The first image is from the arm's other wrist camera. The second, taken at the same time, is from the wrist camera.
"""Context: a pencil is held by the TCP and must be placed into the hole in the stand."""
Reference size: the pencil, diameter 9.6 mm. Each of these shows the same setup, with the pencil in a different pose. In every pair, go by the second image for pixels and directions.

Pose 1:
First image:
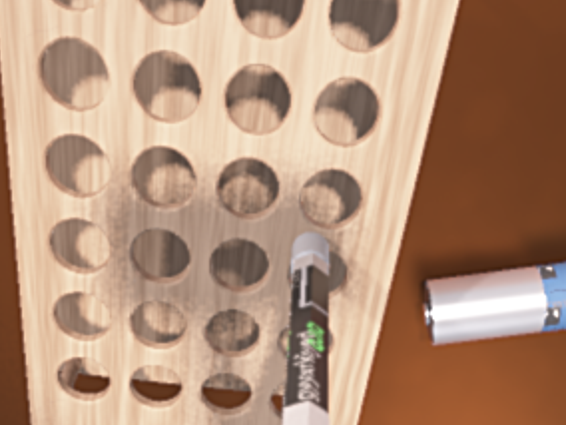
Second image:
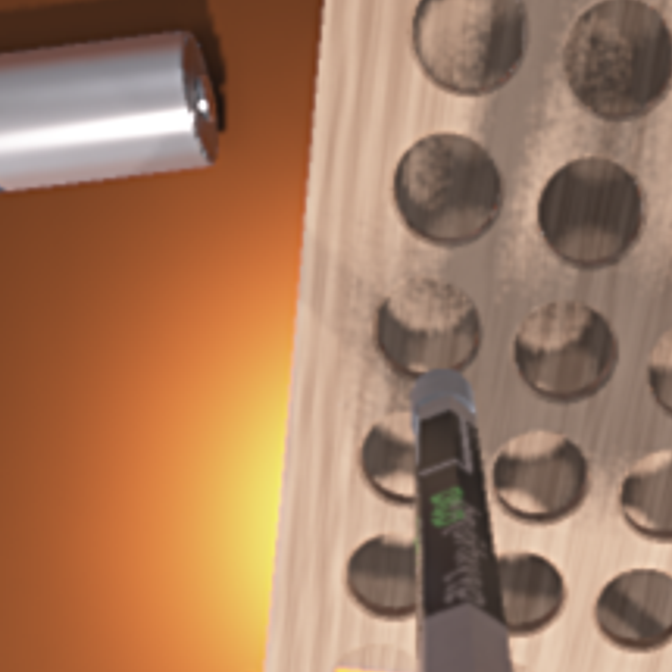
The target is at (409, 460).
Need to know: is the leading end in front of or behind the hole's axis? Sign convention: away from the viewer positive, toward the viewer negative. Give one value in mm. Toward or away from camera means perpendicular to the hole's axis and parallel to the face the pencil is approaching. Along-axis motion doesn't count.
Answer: -12.1

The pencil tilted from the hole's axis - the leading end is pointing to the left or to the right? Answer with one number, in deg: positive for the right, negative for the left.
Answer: -3

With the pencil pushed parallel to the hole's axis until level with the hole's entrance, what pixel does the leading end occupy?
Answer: (442, 391)

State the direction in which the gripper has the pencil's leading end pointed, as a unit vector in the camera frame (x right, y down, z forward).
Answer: [-0.07, -0.44, 0.90]

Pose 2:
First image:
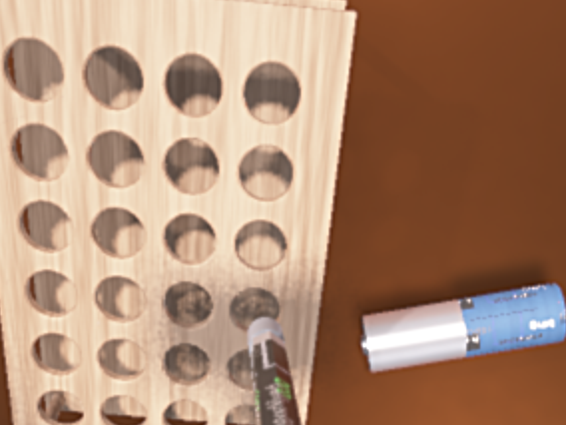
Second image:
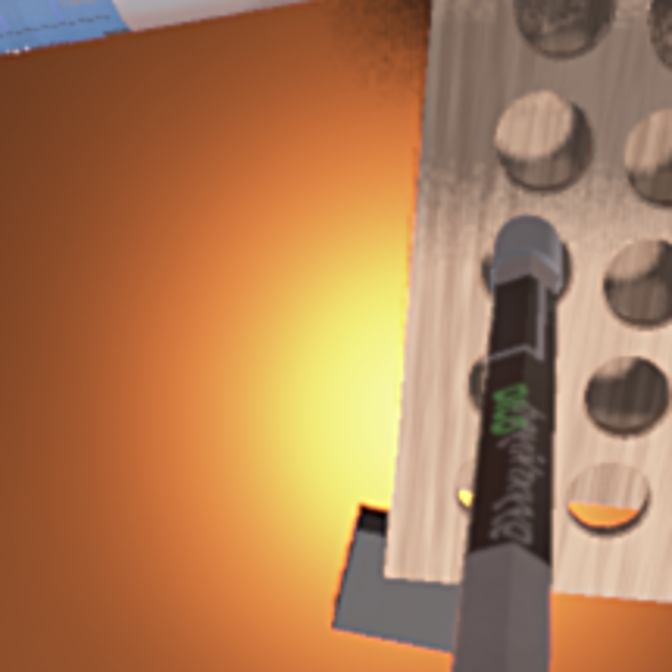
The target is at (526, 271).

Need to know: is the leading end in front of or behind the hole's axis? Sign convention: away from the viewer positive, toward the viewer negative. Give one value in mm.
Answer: -13.8

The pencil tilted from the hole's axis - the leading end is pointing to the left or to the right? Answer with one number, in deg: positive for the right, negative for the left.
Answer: 5

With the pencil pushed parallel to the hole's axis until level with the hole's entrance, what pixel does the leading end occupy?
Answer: (519, 190)

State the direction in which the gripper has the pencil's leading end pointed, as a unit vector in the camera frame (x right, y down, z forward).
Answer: [0.04, -0.62, 0.78]

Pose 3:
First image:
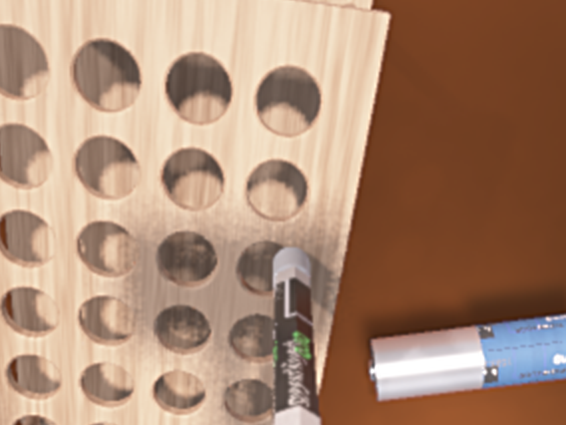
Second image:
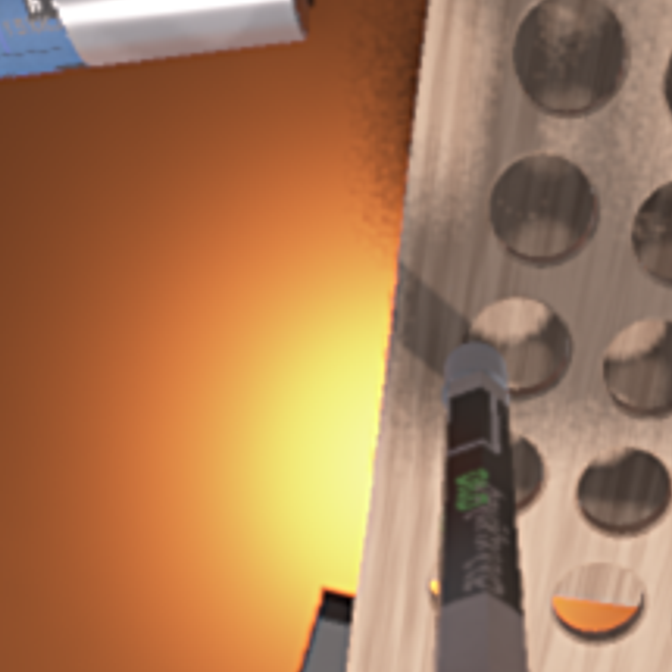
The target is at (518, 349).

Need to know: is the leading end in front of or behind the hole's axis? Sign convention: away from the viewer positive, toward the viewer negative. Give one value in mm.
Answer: 2.4

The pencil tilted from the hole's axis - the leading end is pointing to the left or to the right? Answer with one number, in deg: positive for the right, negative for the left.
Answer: 0

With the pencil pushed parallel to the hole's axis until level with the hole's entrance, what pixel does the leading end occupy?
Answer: (475, 367)

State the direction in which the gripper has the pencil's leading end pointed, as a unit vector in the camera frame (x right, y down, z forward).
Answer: [-0.03, -0.47, 0.88]
